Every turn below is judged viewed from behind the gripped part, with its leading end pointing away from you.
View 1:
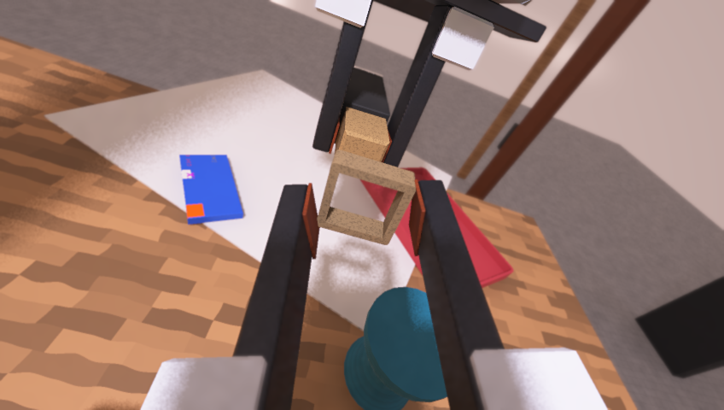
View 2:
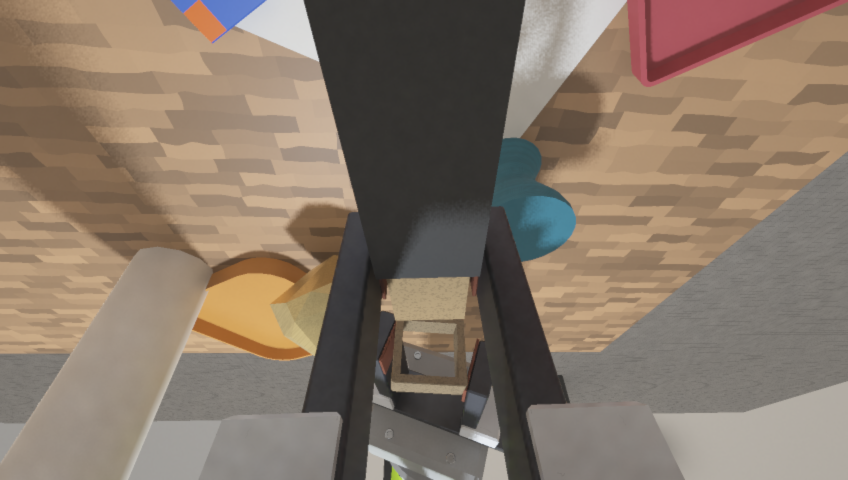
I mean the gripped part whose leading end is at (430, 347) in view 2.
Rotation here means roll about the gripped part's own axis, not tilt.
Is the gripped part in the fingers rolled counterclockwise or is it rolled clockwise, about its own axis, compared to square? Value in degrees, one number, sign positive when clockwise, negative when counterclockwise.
18

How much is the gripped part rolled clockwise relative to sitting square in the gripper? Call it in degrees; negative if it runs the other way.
18
